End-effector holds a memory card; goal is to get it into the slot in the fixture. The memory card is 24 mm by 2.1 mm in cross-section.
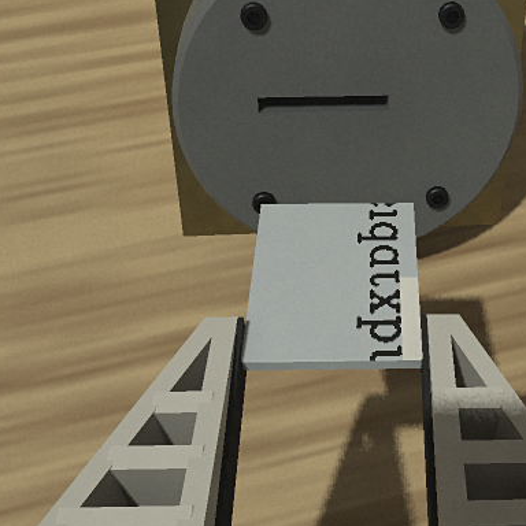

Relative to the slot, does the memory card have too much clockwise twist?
No.
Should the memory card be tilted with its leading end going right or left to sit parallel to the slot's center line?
Left
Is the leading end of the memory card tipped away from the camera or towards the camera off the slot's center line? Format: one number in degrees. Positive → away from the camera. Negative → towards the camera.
-8.4
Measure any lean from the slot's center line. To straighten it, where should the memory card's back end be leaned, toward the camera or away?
It should be leaned toward the camera.
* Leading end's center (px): [337, 207]
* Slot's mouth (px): [323, 104]
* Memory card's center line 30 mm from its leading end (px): [332, 353]
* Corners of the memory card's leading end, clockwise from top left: [261, 203], [413, 202], [413, 212], [262, 213]
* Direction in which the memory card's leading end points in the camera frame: [-0.03, -0.70, 0.71]
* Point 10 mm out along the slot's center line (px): [327, 127]
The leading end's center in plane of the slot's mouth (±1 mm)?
No
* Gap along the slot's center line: 3.75 cm
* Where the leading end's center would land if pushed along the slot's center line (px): [322, 105]
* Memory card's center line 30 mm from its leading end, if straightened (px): [356, 327]
